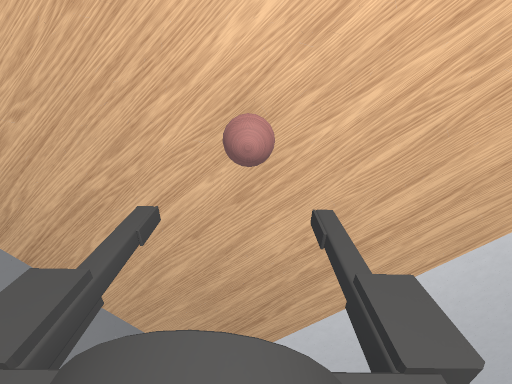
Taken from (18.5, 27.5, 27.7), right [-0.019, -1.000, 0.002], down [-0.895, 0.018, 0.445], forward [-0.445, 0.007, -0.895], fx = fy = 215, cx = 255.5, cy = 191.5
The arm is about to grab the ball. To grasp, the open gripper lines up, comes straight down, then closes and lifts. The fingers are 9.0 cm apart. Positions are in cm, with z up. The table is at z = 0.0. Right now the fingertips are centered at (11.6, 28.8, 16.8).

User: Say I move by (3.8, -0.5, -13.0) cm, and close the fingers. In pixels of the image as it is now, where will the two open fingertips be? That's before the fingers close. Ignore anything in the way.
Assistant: (206, 116) and (291, 118)

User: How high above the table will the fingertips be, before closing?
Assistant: 3.8 cm

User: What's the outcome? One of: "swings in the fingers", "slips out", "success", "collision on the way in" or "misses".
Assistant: slips out
